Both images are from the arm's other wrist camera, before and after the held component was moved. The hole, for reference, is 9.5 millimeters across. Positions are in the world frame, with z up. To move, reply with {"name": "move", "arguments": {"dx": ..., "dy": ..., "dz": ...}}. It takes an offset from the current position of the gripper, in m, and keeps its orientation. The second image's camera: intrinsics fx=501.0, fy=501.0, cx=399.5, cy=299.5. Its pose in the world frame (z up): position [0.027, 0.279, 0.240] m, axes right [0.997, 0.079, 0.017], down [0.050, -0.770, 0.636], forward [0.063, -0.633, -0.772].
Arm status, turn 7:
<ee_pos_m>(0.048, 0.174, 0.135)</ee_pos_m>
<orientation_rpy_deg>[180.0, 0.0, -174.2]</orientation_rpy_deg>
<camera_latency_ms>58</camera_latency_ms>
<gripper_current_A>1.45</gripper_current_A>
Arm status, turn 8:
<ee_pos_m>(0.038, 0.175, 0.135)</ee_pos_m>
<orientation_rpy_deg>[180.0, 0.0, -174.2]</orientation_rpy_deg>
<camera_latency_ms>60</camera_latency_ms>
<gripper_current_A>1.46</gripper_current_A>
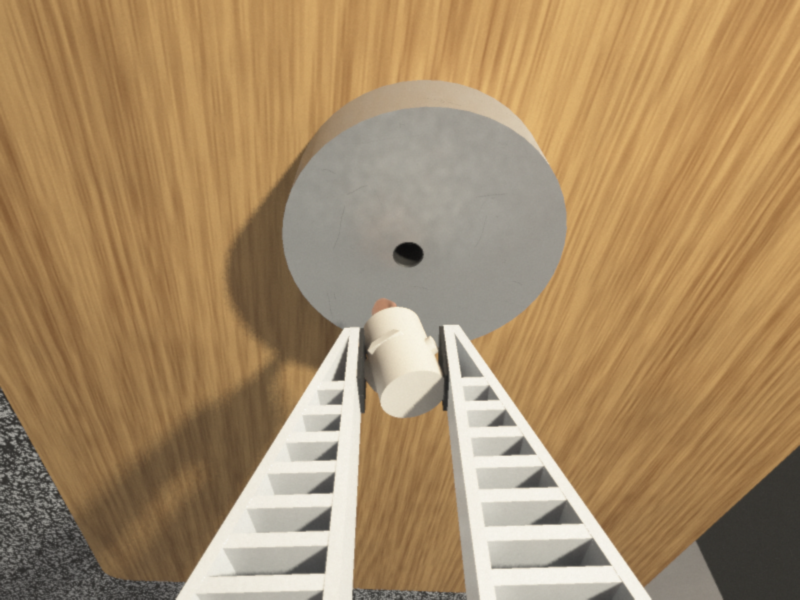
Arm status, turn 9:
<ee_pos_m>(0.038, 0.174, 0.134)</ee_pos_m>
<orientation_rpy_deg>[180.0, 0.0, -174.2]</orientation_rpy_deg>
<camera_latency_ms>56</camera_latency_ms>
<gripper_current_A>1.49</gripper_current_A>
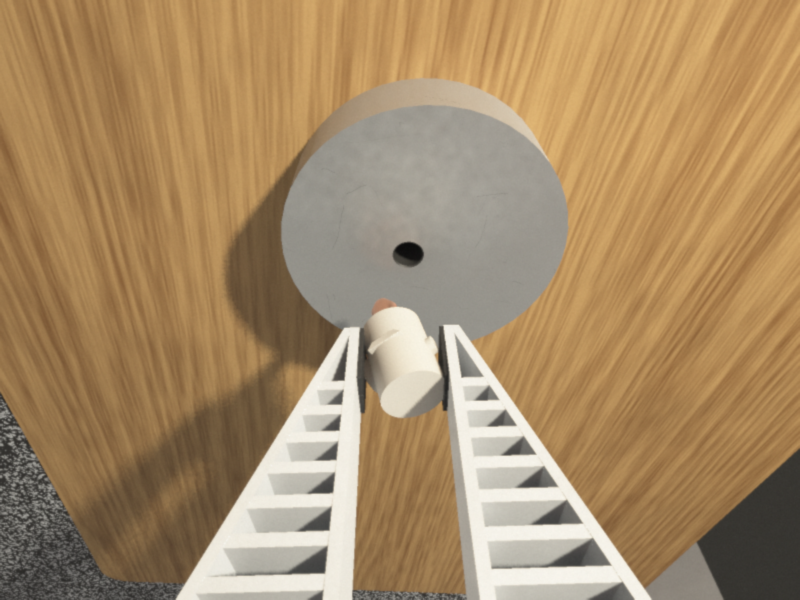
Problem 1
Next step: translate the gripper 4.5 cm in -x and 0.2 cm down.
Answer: {"name": "move", "arguments": {"dx": -0.045, "dy": 0.000, "dz": -0.002}}
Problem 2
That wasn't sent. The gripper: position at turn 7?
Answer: (0.048, 0.174, 0.135)
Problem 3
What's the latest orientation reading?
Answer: [180.0, 0.0, -174.2]
